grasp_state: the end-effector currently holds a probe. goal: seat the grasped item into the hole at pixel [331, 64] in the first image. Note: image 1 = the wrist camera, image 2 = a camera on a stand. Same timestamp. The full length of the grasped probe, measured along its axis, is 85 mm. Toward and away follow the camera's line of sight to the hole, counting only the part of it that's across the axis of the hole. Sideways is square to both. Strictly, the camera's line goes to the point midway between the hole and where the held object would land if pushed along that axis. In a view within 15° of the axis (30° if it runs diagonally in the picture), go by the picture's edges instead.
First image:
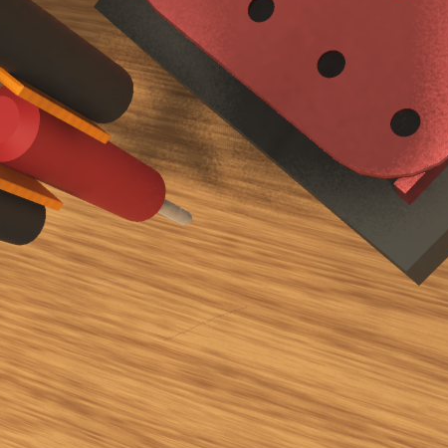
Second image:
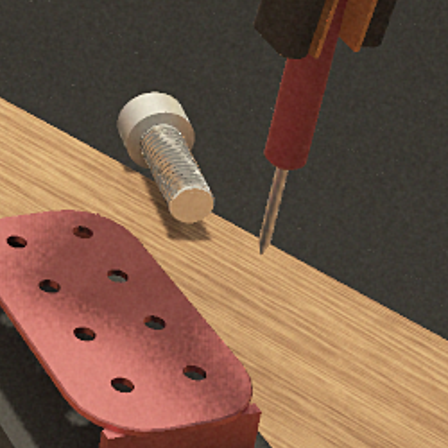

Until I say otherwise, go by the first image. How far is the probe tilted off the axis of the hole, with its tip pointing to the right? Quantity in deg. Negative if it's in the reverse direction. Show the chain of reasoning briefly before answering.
Tip at (191, 221)
50 mm back along its center line: (101, 173)
If it were straight, that would be at (112, 189)
The difference has a component of 11.5 px to the left
At about 5.68 px/mm, that's 11.5 / 5.68 = 2.0 mm
Its tail end leans asin(2.0 / 50) = 2° that way, so its tip points to the right
=> +2
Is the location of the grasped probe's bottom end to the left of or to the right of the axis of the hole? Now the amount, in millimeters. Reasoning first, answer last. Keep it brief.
Tip at (191, 221), hole at (331, 64)
Gap along the axis ≈ 0.2 mm
Pushed straight in, it lands at (191, 221)
Its miss has a component of 138.1 px to the left
Scale that way ≈ 4.87 px/mm
Offset = 138.1 / 4.87 = 28.4 mm
=> 28.4 mm left
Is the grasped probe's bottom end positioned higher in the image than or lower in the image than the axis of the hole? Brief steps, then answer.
Tip at (191, 221), hole at (331, 64)
Gap along the axis ≈ 0.2 mm
Pushed straight in, it lands at (191, 221)
Its miss has a component of 145.9 px toward the bottom of the picture
Scale that way ≈ 4.85 px/mm
Offset = 145.9 / 4.85 = 30.1 mm
=> Lower
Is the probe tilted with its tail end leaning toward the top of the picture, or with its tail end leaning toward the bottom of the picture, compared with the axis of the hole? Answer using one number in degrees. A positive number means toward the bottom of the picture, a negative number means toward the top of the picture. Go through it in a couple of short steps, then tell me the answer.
Tip at (191, 221)
50 mm back along its center line: (101, 173)
If it were straight, that would be at (112, 189)
The difference has a component of 16.6 px toward the top of the picture
At about 6.07 px/mm, that's 16.6 / 6.07 = 2.7 mm
Its tail end leans asin(2.7 / 50) = 3° that way, so its tip points toward the bottom of the picture
=> -3
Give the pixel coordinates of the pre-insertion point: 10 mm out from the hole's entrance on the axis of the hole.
(324, 50)
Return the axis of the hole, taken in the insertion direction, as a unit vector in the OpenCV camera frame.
[0.42, -0.04, 0.91]
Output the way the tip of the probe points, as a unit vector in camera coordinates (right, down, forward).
[0.46, 0.01, 0.89]
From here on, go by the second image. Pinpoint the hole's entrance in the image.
(117, 276)
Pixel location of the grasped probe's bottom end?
(261, 254)
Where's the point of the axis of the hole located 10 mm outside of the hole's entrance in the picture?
(122, 243)
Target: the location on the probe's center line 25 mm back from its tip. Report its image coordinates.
(279, 178)
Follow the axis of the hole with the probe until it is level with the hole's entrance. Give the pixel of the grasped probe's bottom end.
(261, 255)
